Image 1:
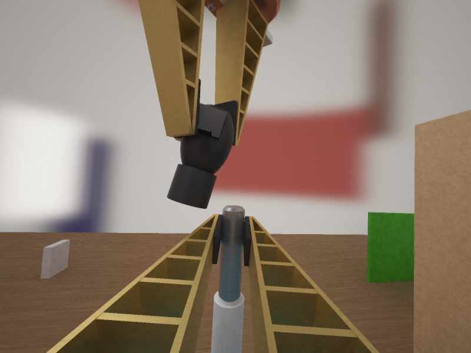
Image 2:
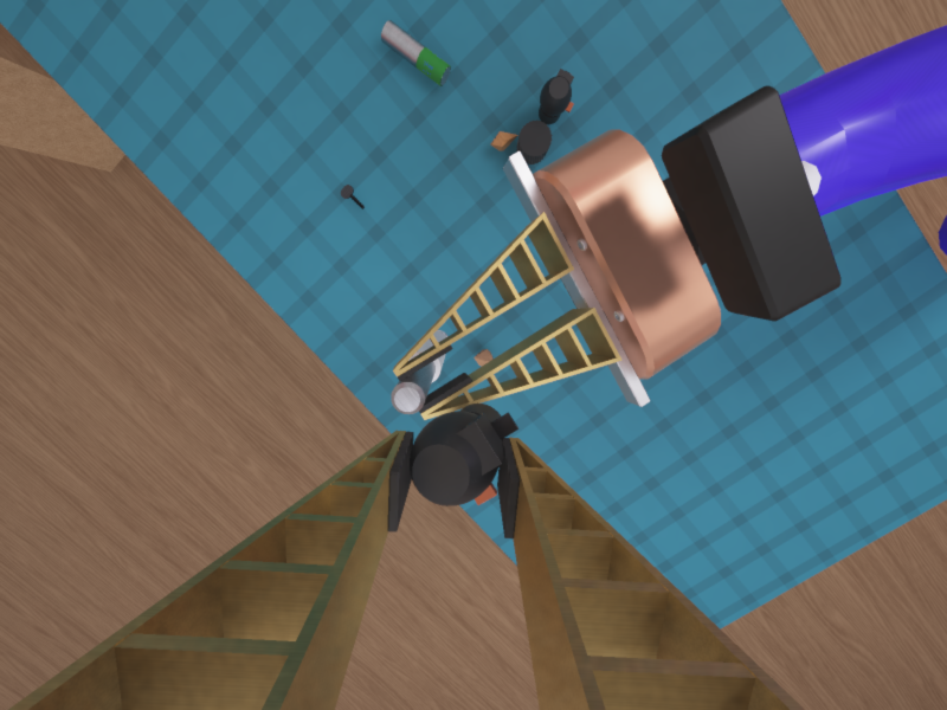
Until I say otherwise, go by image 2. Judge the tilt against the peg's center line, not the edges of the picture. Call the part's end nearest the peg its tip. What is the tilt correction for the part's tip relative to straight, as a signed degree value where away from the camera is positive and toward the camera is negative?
-6°
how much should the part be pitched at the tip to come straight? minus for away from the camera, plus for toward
+6°
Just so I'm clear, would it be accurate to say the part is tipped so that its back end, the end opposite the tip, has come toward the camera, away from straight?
Yes
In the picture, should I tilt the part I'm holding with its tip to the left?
Yes
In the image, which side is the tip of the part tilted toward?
Right
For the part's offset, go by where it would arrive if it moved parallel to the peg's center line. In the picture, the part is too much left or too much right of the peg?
Too much right
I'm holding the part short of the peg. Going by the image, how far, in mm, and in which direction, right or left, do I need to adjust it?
30.7 mm, left
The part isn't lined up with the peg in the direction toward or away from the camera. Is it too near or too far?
Too far
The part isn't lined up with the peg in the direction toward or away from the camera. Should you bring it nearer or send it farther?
Nearer
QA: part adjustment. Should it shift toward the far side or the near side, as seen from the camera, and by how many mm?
Near side, 5.5 mm
